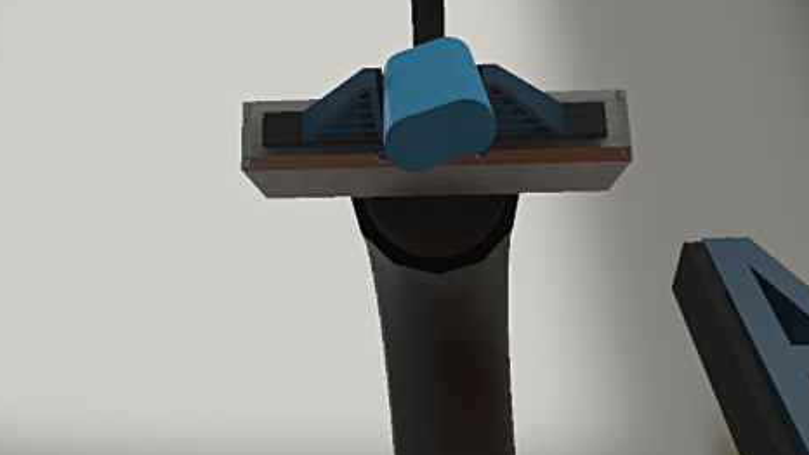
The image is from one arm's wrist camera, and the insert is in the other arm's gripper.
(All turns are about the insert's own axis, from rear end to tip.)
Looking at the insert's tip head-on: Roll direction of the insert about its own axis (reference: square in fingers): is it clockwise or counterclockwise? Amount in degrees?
Counterclockwise, 16 degrees
